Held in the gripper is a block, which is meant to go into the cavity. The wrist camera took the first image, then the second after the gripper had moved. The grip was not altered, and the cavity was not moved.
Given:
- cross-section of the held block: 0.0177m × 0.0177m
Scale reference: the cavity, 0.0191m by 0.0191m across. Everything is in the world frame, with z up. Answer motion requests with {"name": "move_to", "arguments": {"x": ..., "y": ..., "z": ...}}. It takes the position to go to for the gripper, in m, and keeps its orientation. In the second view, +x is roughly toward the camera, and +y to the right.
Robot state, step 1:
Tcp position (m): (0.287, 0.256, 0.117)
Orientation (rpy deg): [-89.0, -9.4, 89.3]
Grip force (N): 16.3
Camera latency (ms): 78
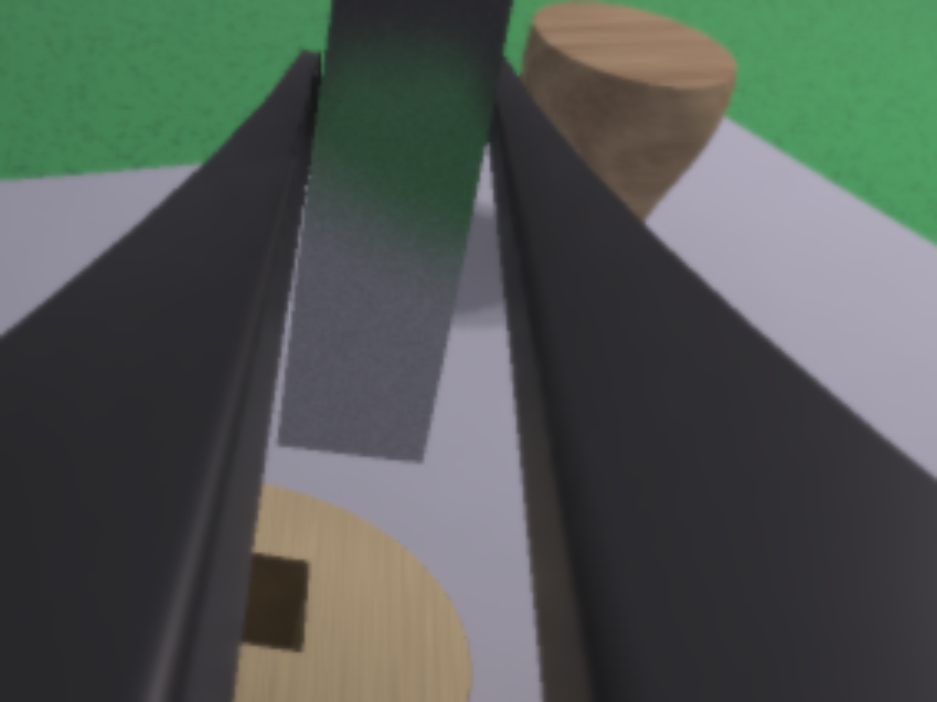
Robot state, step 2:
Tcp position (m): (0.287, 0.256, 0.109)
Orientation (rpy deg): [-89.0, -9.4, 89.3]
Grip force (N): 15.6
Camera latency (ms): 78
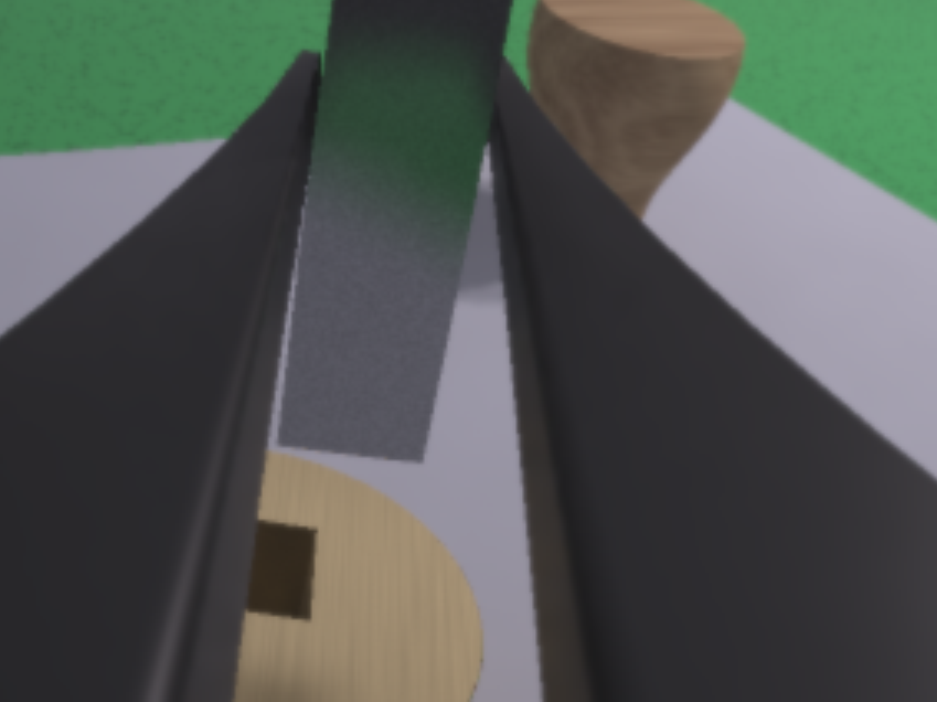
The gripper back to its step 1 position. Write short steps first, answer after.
Now at (0.287, 0.256, 0.109)
Move by (0.000, 0.000, 0.008)
x: 0.287 + 0.000 = 0.287
y: 0.256 + 0.000 = 0.256
z: 0.109 + 0.008 = 0.117
So: {"name": "move_to", "arguments": {"x": 0.287, "y": 0.256, "z": 0.117}}

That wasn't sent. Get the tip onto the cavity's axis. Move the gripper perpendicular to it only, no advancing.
{"name": "move_to", "arguments": {"x": 0.284, "y": 0.246, "z": 0.109}}

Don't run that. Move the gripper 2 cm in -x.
{"name": "move_to", "arguments": {"x": 0.267, "y": 0.256, "z": 0.109}}
